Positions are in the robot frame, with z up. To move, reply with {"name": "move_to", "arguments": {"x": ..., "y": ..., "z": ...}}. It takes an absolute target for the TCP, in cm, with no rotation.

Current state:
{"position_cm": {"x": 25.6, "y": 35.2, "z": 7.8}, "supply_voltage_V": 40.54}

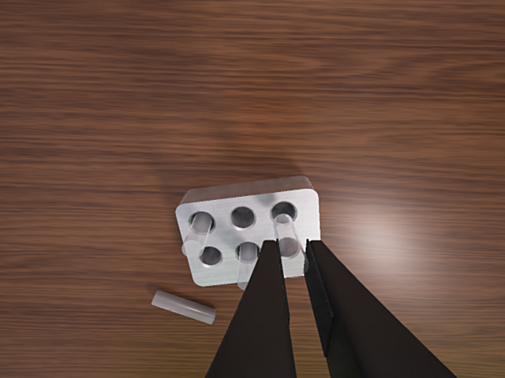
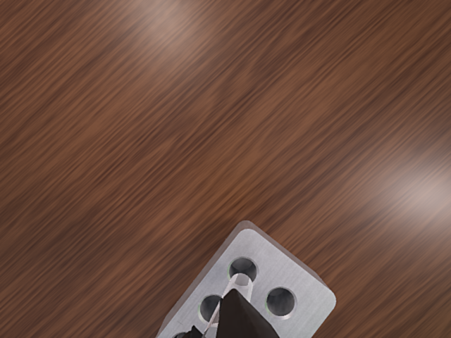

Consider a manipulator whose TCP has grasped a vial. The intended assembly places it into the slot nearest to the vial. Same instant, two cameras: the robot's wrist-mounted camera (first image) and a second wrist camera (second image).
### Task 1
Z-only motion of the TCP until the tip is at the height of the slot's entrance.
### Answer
{"name": "move_to", "arguments": {"x": 25.6, "y": 35.2, "z": 6.6}}
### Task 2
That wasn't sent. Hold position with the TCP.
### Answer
{"name": "move_to", "arguments": {"x": 25.6, "y": 35.2, "z": 7.8}}
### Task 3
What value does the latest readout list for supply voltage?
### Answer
40.54 V
